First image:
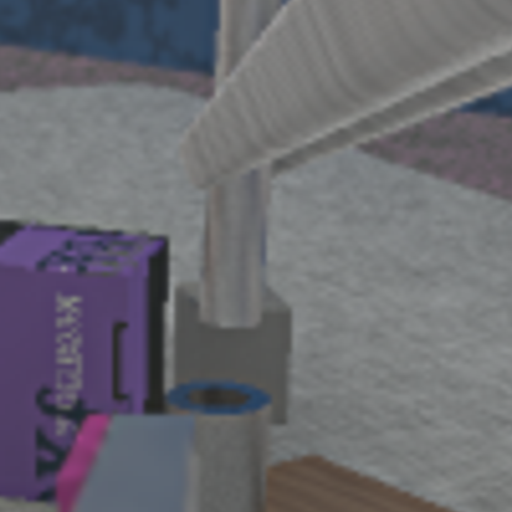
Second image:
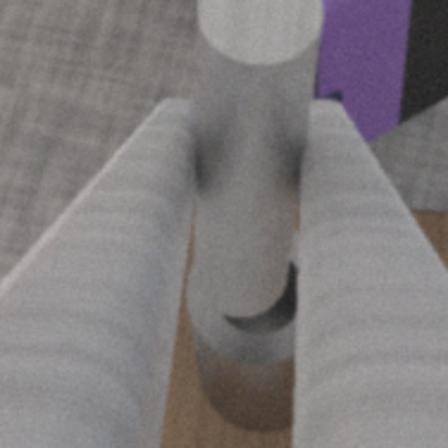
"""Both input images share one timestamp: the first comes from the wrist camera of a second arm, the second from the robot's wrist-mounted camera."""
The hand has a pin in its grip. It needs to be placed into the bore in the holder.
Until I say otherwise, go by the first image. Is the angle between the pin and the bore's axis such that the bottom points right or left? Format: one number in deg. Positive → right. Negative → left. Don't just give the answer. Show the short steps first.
Bottom at (228, 319)
30 mm back along its center line: (245, 111)
If it were straight, that would be at (236, 112)
The difference has a component of 9.3 px right
At about 7.19 px/mm, that's 9.3 / 7.19 = 1.3 mm
Its top leans asin(1.3 / 30) = 2° that way, so its bottom points left
Answer: -2
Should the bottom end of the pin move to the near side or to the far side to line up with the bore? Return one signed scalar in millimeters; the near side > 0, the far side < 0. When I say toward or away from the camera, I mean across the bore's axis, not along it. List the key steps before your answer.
The first image: bottom at (228, 319), bore at (217, 397)
The second image: bottom at (240, 272), bore at (260, 290)
Let g be the gap along the axis, d the offset away from the first image's camera, and s the offset to the right in the first image
s ≈ 1.2 mm
In the first image it looks 11.3 mm out along the axis: 0.95 g + 0.32 d = 11.3
In the second image it looks -1.8 mm across the axis (right is positive): 0.77 d + 0.64 s = -1.8
Solving: g = 13.0 mm, d = -3.3 mm
Answer: -3.3
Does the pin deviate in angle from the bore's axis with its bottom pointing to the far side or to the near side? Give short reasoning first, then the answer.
If it were straight, the pin would be seen about 74° from end-on
It's seen about 76° from end-on
Its top leans 76 - 74 = 2° to the far side, so its bottom points to the near side
Answer: Near side
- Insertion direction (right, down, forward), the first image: [-0.06, 0.93, 0.37]
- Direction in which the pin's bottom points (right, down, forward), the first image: [-0.10, 0.94, 0.32]
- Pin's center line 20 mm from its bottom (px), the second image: (247, 184)
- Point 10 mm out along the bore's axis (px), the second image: (257, 253)
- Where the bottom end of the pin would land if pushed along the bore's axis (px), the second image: (244, 319)
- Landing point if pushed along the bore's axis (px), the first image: (225, 404)
